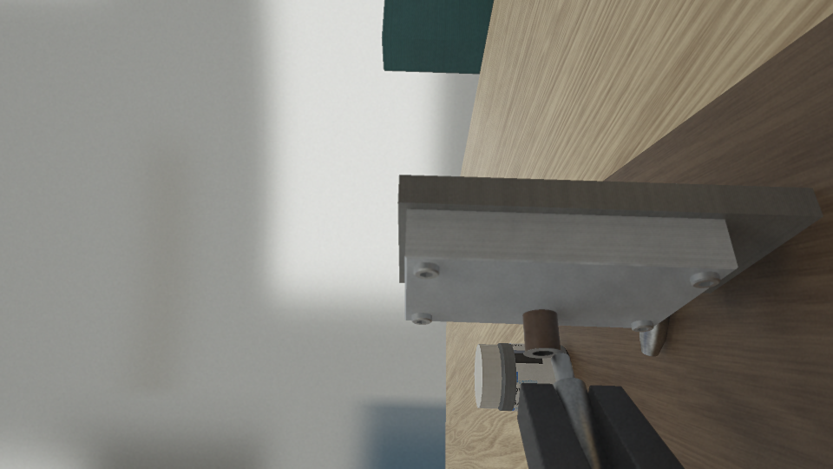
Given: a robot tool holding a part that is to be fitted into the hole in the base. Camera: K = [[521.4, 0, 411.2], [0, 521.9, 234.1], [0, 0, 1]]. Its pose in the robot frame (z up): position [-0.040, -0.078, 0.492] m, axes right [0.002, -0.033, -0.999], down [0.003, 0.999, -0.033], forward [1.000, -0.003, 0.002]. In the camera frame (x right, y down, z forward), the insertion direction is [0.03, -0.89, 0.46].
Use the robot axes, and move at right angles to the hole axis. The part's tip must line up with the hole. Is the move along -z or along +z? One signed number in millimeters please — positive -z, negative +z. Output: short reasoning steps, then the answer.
Move right ≈ -4.7 mm, along [-0.24, -0.12, -0.96]
Move farther from the camera ≈ -1.0 mm, along [0.86, 0.44, -0.27]
z: -4.7 × -0.96 + -1.0 × -0.27 = 4.8 mm
Answer: -4.8
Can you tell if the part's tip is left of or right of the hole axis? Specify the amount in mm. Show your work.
Tip at x=559, y=356, hole at x=543, y=353
Gap along the axis ≈ 0.9 mm
Pushed straight in, it lands at x=559, y=353
Its miss has a component of 16.3 px right
Scale that way ≈ 3.44 px/mm
Offset = 16.3 / 3.44 = 4.7 mm
Answer: right, 4.7 mm
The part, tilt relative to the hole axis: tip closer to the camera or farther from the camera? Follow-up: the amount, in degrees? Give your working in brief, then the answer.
If it were straight, the part would be seen about 76° from end-on
It's seen about 54° from end-on
Its tail end leans 76 - 54 = 22° closer to the camera, so its tip points farther from the camera
Answer: farther, 22 degrees
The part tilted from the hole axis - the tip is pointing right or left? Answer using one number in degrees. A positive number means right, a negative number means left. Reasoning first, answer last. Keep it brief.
Tip at x=559, y=356
20 mm back along its center line: x=575, y=417
If it were straight, that would be at x=566, y=427
The difference has a component of 9.2 px right
At about 3.78 px/mm, that's 9.2 / 3.78 = 2.4 mm
Its tail end leans asin(2.4 / 20) = 7° that way, so its tip points left
Answer: -7
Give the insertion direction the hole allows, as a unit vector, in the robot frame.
[0.45, -0.89, 0.00]
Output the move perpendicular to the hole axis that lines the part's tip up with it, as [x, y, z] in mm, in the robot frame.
[0.2, 0.1, 4.8]
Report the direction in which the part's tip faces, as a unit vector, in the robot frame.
[0.78, -0.63, 0.01]
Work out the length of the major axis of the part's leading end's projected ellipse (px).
13 px
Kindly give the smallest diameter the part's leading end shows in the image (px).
8 px
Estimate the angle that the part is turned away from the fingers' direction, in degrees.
23 degrees
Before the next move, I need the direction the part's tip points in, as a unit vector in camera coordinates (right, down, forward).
[0.01, -0.63, 0.78]
